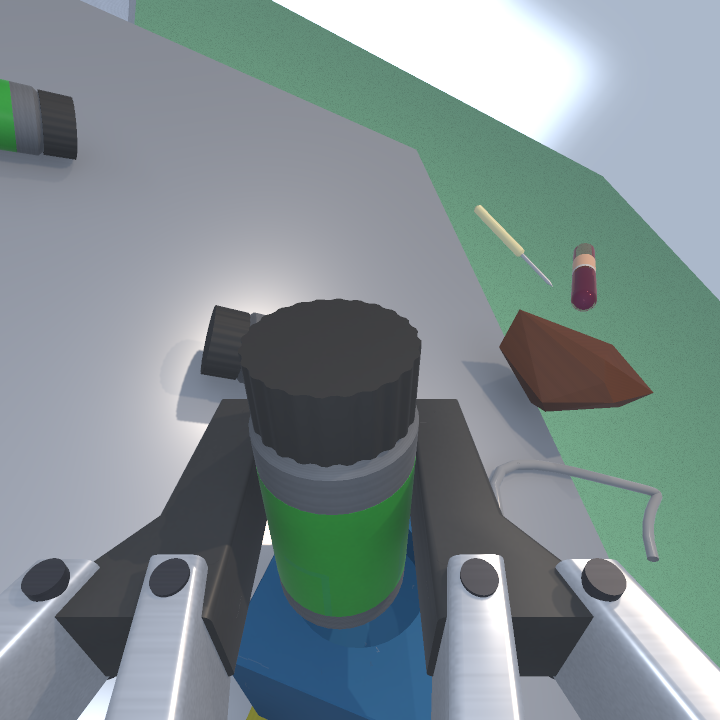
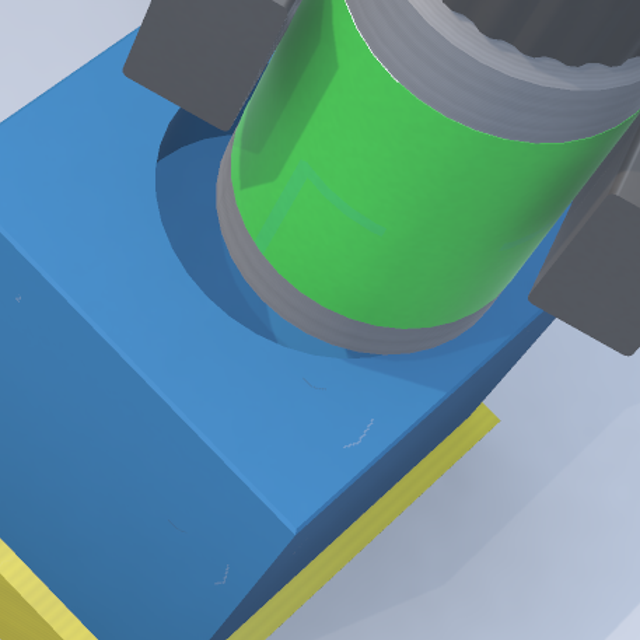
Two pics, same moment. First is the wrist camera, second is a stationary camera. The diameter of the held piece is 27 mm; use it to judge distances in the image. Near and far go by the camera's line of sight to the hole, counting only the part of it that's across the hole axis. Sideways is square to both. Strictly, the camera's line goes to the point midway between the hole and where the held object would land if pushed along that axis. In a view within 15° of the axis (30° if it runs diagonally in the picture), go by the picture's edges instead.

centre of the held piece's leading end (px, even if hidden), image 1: [342, 567]
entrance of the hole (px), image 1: [359, 570]
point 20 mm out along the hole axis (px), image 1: [356, 519]
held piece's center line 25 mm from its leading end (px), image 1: [338, 494]
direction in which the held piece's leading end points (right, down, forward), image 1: [0.00, 0.82, 0.57]
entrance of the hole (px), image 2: [319, 206]
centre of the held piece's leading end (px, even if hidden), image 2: [358, 226]
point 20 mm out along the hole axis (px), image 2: [401, 84]
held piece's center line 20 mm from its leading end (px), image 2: [432, 109]
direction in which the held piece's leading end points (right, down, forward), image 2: [-0.30, 0.43, 0.85]
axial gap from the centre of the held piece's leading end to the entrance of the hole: 0.8 mm
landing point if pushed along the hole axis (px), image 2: [355, 231]
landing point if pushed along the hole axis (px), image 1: [342, 569]
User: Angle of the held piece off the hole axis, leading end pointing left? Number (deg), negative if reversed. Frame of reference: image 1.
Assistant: 2
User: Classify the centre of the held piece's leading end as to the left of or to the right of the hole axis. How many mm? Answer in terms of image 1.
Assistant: 3.8 mm left
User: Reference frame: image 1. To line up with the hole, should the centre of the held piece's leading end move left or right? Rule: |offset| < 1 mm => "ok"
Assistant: right
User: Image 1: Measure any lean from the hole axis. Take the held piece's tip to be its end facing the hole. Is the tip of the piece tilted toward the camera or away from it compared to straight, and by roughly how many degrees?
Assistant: Toward the camera, 3°
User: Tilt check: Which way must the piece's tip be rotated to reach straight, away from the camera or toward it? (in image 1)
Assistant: The tip must be rotated 3° away from the camera.
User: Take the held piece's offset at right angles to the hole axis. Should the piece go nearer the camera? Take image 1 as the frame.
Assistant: Yes
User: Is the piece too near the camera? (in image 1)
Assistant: No
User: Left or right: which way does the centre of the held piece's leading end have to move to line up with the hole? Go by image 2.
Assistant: left
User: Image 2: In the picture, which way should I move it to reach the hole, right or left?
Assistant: left
